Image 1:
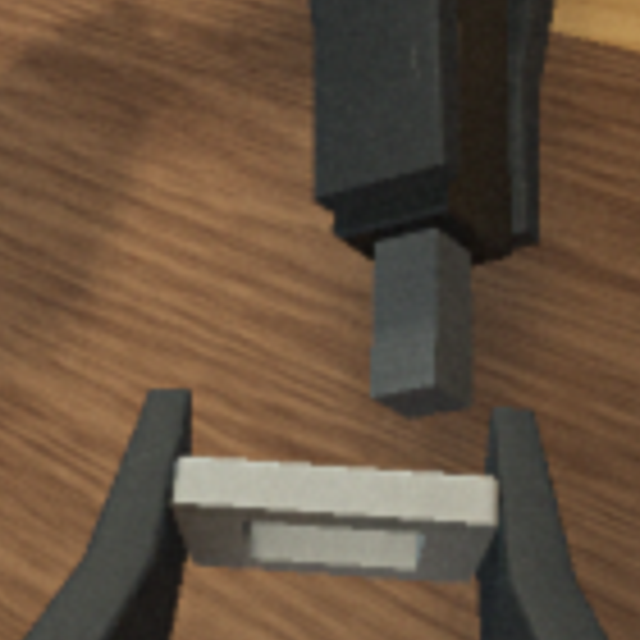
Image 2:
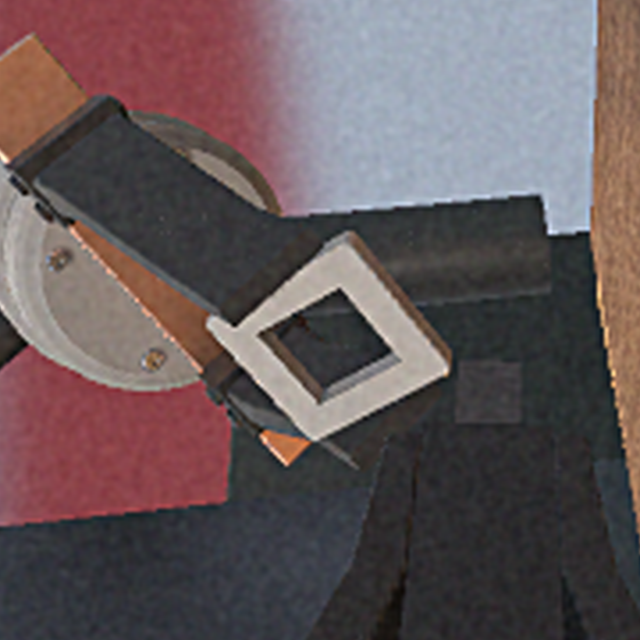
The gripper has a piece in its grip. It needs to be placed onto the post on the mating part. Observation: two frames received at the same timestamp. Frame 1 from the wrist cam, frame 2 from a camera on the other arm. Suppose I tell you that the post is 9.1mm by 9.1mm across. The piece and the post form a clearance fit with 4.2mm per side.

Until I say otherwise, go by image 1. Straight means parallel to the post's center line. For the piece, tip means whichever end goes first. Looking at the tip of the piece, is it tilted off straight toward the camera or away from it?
Toward
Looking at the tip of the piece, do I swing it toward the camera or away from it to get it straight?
Away
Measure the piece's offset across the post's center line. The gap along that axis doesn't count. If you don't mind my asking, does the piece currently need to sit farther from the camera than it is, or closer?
farther
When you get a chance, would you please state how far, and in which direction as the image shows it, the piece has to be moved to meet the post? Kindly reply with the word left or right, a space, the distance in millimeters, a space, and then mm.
right 9.1 mm
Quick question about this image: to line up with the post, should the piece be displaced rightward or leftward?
It should be displaced rightward.
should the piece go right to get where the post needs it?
yes
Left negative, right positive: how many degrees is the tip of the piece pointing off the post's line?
2°
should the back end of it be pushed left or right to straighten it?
right
